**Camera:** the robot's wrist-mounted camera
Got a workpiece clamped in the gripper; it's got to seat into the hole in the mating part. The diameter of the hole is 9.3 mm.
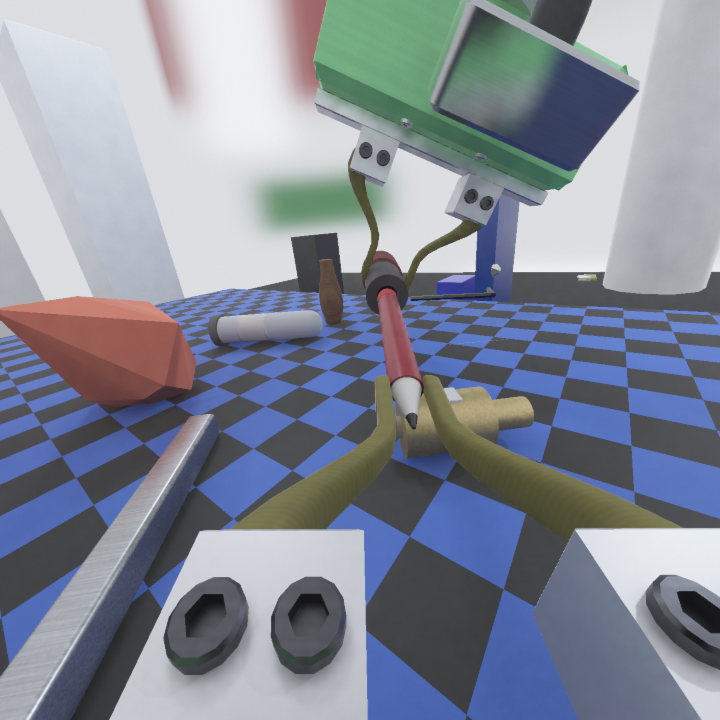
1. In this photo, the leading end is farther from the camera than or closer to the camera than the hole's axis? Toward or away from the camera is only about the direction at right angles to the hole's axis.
closer
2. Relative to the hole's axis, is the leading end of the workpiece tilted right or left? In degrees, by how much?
1.0° right
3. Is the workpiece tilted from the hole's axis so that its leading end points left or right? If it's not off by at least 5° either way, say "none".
none
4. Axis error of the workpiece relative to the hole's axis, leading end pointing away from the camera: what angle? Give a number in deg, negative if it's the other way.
-1.0
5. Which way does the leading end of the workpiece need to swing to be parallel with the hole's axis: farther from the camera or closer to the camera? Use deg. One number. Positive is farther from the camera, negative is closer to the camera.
1.0
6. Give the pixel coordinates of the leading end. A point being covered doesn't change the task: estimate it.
x=387, y=297
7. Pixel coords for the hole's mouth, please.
x=387, y=296
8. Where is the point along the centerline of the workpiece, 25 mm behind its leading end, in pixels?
x=391, y=318
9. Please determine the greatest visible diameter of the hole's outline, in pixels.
20
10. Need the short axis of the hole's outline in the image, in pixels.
19
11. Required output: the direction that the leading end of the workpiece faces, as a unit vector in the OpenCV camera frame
[0.01, -0.49, 0.87]
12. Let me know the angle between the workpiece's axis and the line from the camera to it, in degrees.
18.1
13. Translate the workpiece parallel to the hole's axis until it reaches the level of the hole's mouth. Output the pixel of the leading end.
x=385, y=293
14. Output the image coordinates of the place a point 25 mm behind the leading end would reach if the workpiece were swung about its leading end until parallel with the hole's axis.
x=392, y=316
